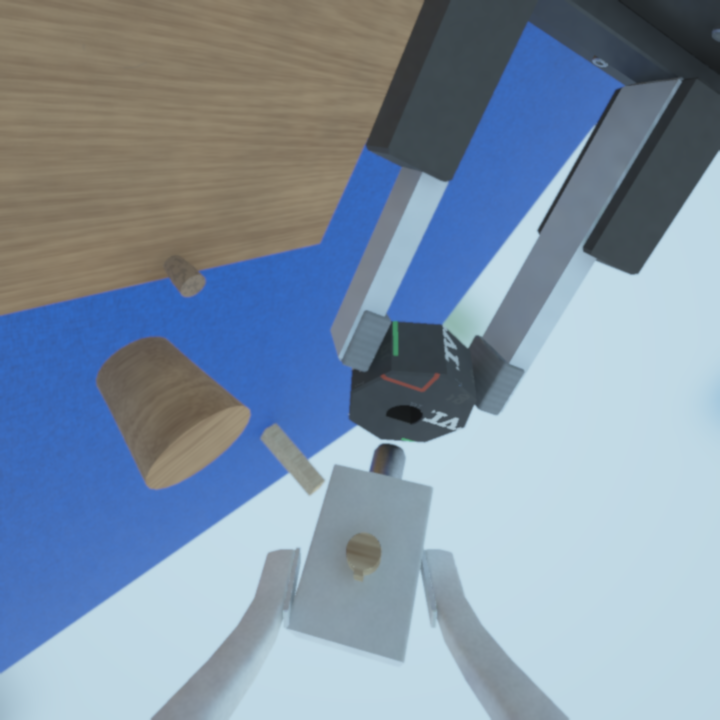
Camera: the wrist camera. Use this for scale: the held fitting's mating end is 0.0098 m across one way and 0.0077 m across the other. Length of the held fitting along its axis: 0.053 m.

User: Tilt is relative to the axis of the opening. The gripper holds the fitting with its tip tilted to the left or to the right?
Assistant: The tip is tilted to the right.

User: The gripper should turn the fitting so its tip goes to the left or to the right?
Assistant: So the tip goes to the left.

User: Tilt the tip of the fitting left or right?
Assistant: Left

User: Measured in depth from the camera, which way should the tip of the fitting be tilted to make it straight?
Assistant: Away from the camera

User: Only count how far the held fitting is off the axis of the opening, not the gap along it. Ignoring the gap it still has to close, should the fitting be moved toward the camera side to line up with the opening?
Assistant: Yes

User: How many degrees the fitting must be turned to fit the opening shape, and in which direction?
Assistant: 26° clockwise

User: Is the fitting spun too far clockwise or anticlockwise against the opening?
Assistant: anticlockwise

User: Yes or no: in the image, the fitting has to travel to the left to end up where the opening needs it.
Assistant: No

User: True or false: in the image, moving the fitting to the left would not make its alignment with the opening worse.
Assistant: False

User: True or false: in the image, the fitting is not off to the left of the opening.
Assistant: False
